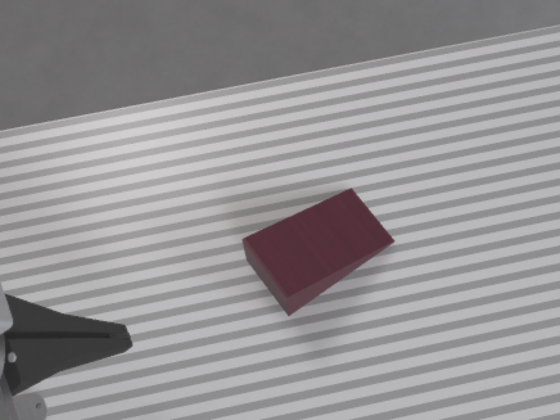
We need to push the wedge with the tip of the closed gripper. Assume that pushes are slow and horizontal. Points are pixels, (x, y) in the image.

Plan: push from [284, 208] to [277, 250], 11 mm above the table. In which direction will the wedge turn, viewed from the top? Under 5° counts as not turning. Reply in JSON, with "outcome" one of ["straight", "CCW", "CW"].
{"outcome": "CCW"}
